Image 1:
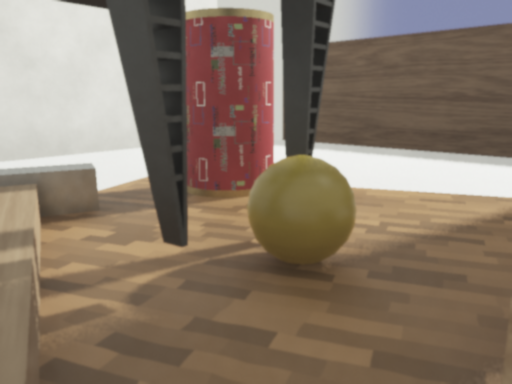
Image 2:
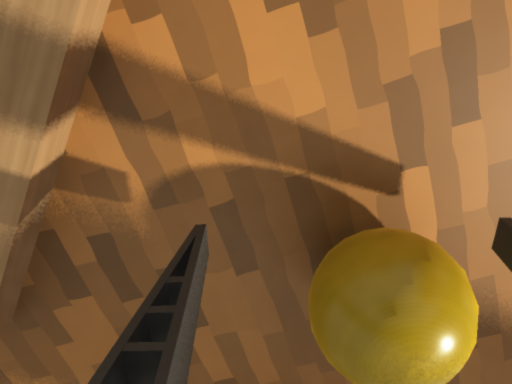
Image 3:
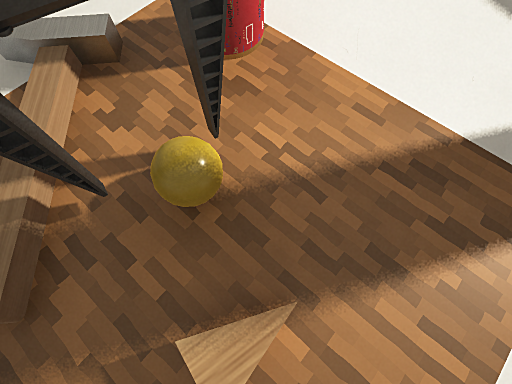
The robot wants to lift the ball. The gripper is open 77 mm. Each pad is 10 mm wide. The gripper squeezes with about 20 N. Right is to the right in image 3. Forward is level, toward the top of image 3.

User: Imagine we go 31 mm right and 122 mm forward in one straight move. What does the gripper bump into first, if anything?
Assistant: The can
